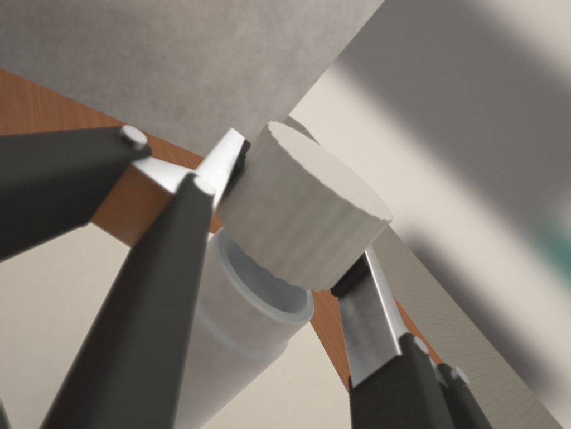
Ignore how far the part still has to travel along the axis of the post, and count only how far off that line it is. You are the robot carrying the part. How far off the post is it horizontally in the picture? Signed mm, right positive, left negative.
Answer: -5.0 mm

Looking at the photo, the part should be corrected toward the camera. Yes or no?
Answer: Yes

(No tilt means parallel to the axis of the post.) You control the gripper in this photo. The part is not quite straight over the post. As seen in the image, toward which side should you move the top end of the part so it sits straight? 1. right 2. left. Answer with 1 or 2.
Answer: 1

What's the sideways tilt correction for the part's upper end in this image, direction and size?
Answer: Right, 5°
